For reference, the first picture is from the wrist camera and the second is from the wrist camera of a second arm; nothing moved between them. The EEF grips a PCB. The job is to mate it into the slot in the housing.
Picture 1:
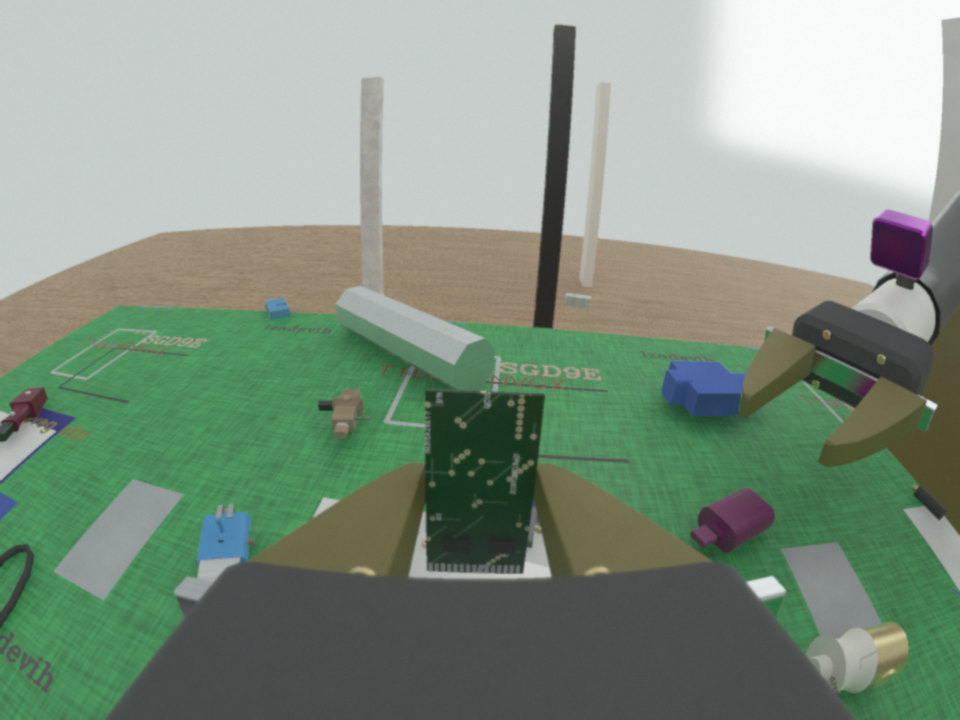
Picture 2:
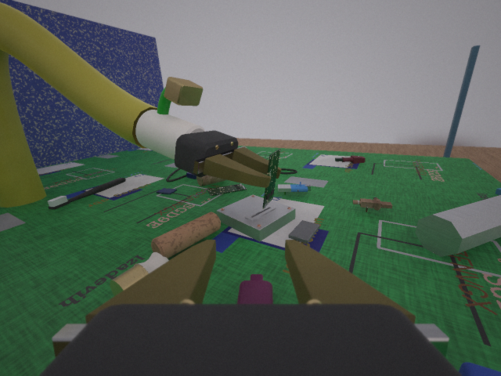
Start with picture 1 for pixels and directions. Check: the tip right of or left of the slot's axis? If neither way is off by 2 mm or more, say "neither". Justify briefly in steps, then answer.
Tip at [475, 572], slot at [492, 604]
Gap along the axis ≈ 9.4 mm
Pushed straight in, it lands at [474, 588]
Its miss has a component of 20.1 px left
Scale that way ≈ 3.01 px/mm
Offset = 20.1 / 3.01 = 6.7 mm
Answer: left
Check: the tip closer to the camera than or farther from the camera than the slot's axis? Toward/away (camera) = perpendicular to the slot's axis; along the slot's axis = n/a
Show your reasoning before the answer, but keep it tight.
Picture 1: tip at [475, 572], slot at [492, 604]
Picture 2: tip at [267, 203], slot at [260, 211]
Let g be the gap along the axis, d the offset away from picture 1's camera, and s the offset to the right in picture 1
s ≈ -6.7 mm
In picture 1 it looks 10.2 mm out along the axis: 0.55 g + 0.83 d + 0.03 s = 10.2
In picture 2 it looks 9.8 mm out along the axis: 0.89 g - 0.21 d - 0.4 s = 9.8
Solving: g = 9.5 mm, d = 6.3 mm
Answer: farther
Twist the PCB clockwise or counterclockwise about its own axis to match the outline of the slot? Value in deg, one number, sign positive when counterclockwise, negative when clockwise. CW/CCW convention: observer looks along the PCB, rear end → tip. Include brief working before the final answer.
Across its tip, its midline runs from [426, 569] to [523, 572]
Matched to the slot, that would run from [430, 559] to [521, 583]
So it's rolled about 19° counterclockwise
Answer: -19
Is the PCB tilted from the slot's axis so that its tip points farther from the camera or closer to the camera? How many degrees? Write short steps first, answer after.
If it were straight, the PCB would be seen about 37° from end-on
It's seen about 46° from end-on
Its rear end leans 46 - 37 = 9° farther from the camera, so its tip points closer to the camera
Answer: closer, 9°
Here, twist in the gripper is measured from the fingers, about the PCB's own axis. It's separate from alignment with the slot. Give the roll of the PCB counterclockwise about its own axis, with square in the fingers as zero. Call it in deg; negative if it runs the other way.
+1
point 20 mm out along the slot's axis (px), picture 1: [497, 568]
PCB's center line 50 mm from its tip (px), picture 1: [482, 436]
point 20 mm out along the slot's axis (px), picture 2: [260, 196]
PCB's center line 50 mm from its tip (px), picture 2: [273, 163]
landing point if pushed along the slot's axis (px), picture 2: [268, 210]
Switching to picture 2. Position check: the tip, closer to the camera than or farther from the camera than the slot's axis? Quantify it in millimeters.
farther, 3.2 mm
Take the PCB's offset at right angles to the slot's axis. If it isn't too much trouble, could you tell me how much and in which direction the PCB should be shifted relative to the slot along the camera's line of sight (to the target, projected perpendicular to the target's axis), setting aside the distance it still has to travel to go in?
3.2 mm toward the camera
